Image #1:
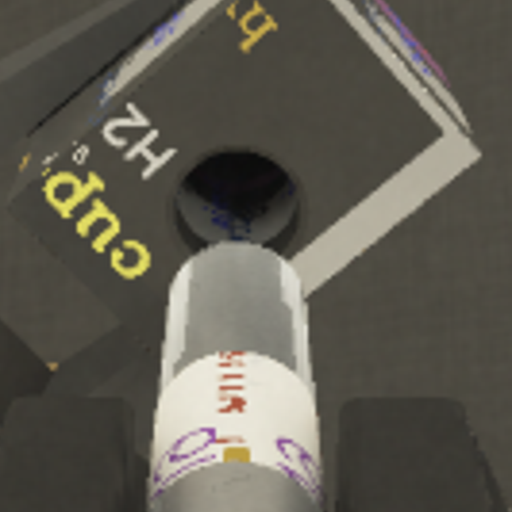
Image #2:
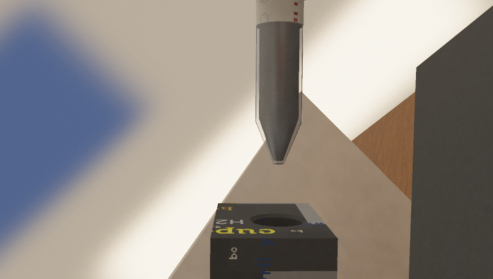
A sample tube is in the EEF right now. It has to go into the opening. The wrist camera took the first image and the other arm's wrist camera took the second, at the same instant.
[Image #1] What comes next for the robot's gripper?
It's lined up and straight, so push it straight in.
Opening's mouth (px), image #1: [237, 213]
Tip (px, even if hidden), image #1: [237, 263]
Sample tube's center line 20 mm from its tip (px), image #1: [236, 354]
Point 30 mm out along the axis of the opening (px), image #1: [236, 337]
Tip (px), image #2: [278, 163]
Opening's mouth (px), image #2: [277, 219]
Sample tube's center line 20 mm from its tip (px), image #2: [279, 79]
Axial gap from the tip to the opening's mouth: 13 mm
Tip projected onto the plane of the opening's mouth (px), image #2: [277, 219]
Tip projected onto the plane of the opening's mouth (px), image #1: [237, 213]
